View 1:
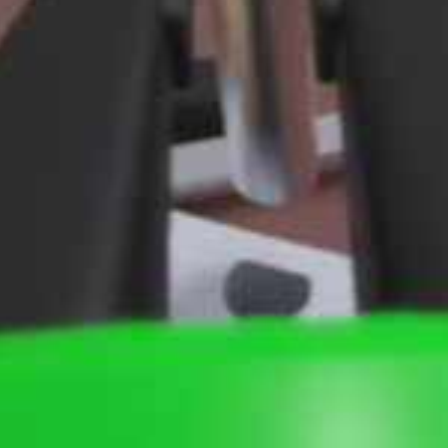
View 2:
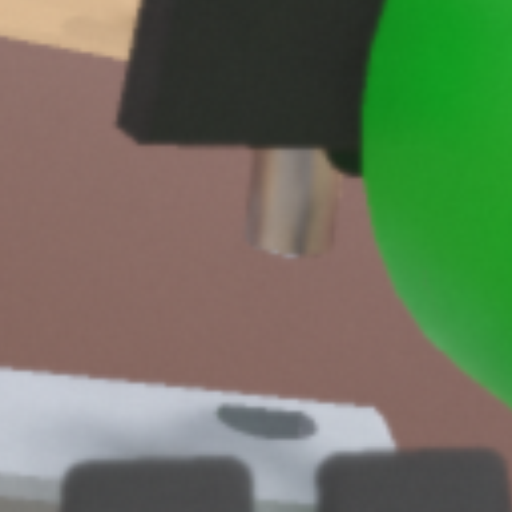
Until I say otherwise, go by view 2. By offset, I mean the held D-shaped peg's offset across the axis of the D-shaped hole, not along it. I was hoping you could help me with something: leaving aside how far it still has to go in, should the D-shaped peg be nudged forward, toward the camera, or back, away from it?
forward
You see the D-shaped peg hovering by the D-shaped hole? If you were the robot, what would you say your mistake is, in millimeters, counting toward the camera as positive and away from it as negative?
-5.3 mm
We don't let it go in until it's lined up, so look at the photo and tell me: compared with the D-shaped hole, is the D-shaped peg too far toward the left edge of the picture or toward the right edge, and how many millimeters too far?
Toward the left edge, 1.0 mm
